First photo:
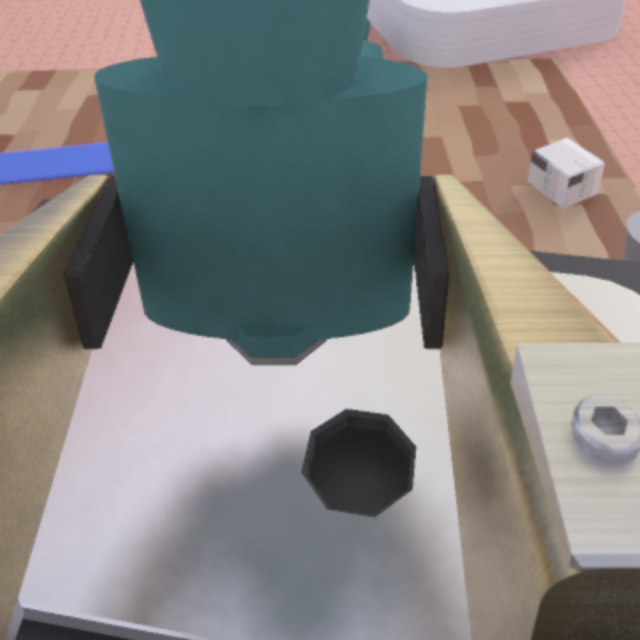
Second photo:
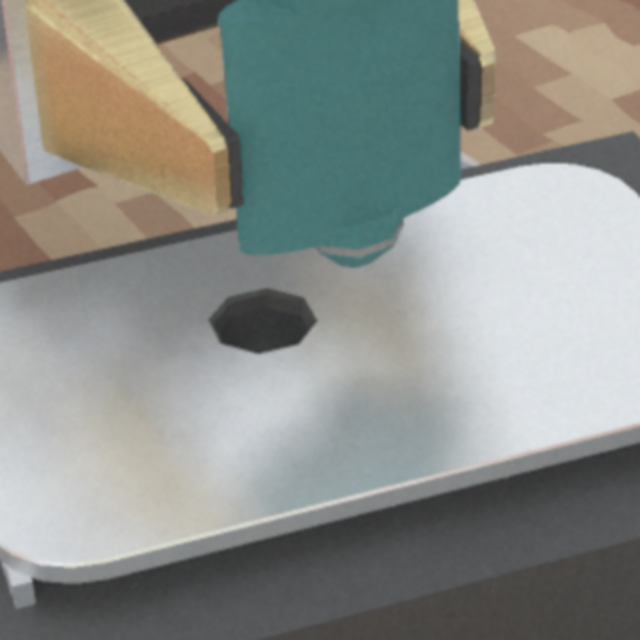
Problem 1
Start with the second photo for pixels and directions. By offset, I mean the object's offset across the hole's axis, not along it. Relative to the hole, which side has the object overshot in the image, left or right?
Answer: Right
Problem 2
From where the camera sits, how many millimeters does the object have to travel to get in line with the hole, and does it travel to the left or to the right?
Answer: 16 mm, to the left
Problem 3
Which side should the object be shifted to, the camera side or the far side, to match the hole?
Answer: The far side, 3 mm.
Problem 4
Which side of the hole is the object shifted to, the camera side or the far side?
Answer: The camera side, 3 mm.
